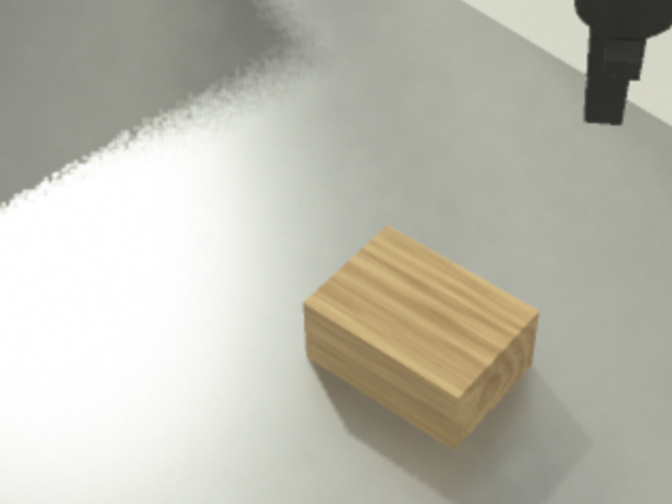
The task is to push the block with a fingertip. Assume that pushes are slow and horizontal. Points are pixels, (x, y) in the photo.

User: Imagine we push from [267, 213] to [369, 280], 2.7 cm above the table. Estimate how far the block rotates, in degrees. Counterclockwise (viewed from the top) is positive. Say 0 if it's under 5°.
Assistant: 0
